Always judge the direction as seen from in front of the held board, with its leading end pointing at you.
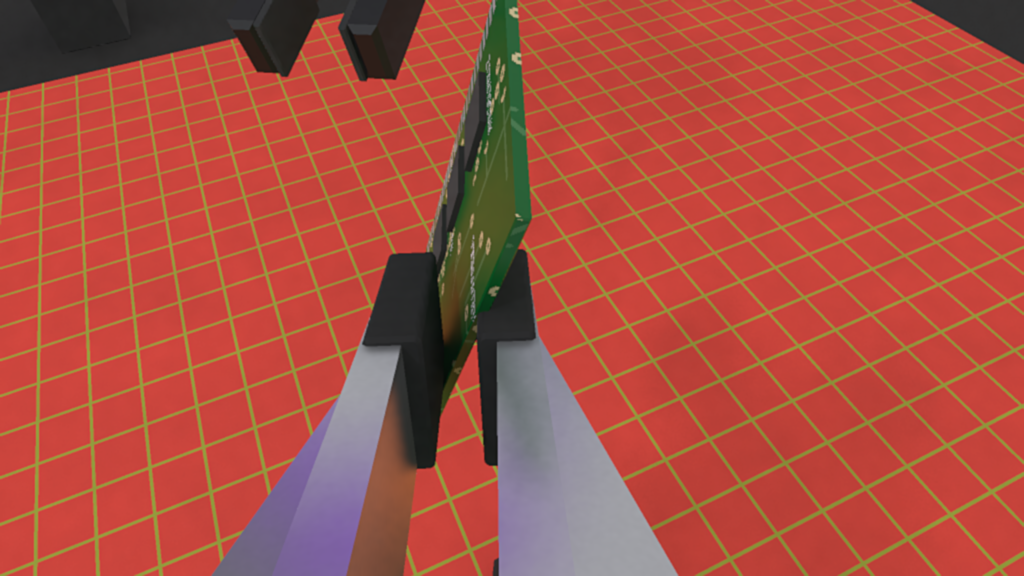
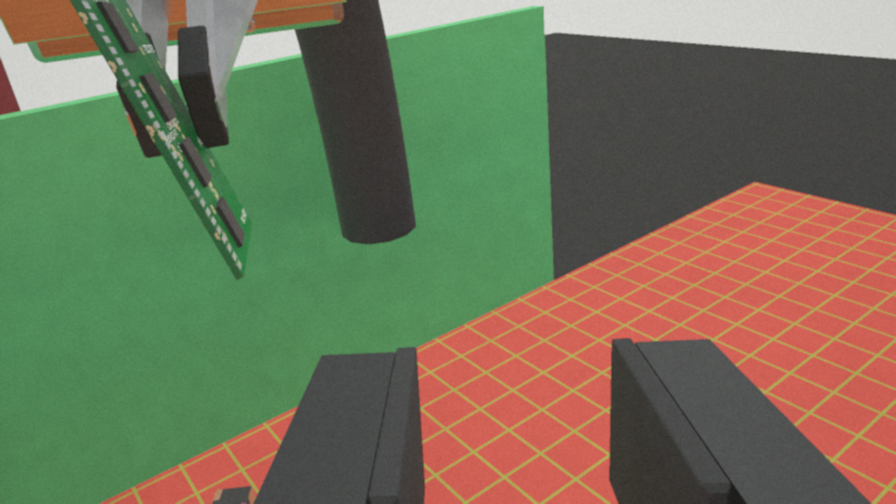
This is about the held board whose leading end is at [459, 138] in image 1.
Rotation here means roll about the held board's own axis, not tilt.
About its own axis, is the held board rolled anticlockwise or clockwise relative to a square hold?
anticlockwise
